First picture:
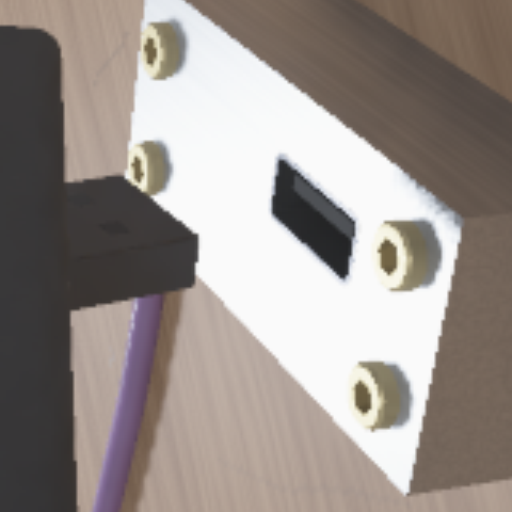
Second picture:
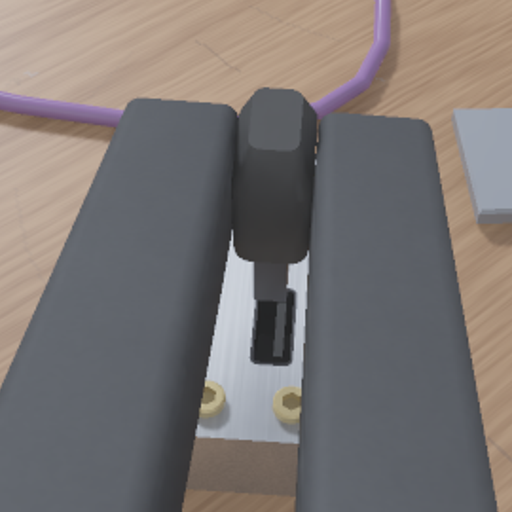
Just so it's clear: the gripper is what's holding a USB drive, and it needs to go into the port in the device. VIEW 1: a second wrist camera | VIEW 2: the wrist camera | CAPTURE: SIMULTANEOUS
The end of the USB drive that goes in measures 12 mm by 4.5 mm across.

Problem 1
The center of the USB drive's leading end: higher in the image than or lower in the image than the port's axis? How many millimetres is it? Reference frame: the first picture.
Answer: 0.3 mm higher
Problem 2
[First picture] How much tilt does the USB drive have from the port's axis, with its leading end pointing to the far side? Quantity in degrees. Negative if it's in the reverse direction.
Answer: 6
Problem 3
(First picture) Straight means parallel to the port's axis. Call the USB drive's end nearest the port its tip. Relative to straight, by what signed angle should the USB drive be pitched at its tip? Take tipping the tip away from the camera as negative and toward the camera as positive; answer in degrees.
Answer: +6°
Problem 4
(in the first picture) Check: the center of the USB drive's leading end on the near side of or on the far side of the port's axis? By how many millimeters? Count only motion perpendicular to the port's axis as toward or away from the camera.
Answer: 1.9 mm to the far side
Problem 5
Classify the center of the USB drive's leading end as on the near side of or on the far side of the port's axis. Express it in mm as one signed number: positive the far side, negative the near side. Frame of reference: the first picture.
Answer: 1.9
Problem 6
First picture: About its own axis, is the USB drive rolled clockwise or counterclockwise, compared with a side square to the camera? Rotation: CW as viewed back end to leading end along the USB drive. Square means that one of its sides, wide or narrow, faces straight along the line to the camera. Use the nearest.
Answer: clockwise
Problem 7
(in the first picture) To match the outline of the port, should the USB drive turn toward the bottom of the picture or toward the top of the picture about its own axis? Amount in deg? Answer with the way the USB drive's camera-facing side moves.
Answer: 0°
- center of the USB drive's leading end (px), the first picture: (158, 229)
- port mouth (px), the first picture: (312, 217)
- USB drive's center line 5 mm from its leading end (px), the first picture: (102, 238)
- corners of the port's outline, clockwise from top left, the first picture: (279, 154), (357, 222), (347, 284), (270, 213)
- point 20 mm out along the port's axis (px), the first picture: (77, 241)
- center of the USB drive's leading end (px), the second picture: (273, 263)
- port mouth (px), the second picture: (274, 325)
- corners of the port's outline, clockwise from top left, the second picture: (259, 289), (294, 291), (289, 363), (252, 361)
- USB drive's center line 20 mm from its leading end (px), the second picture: (274, 181)
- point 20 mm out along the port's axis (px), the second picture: (278, 240)
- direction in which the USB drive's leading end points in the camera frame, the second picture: [-0.04, 0.56, 0.83]
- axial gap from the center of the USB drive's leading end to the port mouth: 12.4 mm
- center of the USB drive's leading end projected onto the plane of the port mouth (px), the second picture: (270, 314)
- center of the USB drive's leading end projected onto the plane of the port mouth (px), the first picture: (300, 214)
